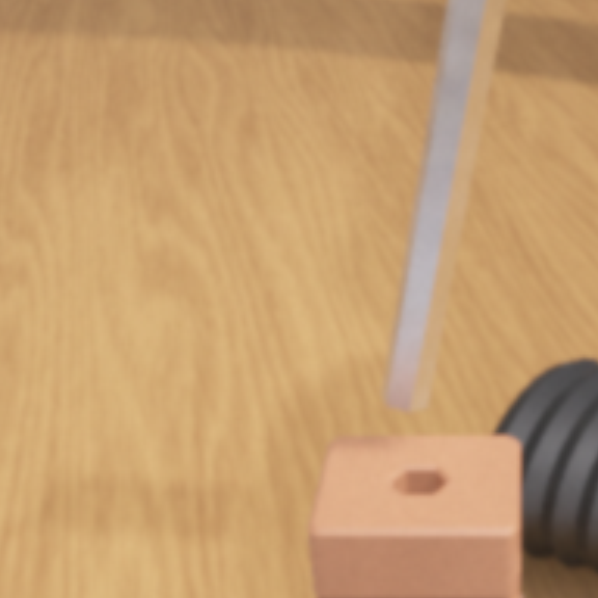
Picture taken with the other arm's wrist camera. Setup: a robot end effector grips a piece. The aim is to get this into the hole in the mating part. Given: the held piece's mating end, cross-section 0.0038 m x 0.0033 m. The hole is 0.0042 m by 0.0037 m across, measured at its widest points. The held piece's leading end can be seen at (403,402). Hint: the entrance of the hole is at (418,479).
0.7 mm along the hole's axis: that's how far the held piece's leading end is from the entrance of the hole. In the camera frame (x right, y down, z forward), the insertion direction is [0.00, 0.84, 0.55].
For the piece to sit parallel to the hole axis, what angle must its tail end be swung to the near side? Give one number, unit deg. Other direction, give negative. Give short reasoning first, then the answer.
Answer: If it were straight, the piece would be seen about 63° from end-on
It's seen about 62° from end-on
Its tail end leans 63 - 62 = 1° to the near side, so its tip points to the far side
Answer: -1
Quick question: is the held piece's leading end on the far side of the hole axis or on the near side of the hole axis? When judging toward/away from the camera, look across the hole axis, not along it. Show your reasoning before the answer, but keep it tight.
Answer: Tip at (403,402), hole at (418,479)
Gap along the axis ≈ 0.7 mm
Pushed straight in, it lands at (404,411)
Its miss has a component of 68.9 px to the far side
Scale that way ≈ 6.42 px/mm
Offset = 68.9 / 6.42 = 10.7 mm
Answer: far side
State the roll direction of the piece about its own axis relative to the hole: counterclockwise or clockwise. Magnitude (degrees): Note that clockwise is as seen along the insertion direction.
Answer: Unclear from this view: probably between 27° clockwise and 1° counterclockwise. A closer look or another angle would help.
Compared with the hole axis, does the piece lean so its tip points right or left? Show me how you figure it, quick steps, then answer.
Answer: Tip at (403,402)
20 mm back along its center line: (449,153)
If it were straight, that would be at (389,146)
The difference has a component of 59.3 px right
At about 14.35 px/mm, that's 59.3 / 14.35 = 4.1 mm
Its tail end leans asin(4.1 / 20) = 12° that way, so its tip points left
Answer: left
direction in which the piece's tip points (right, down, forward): [-0.21, 0.81, 0.54]
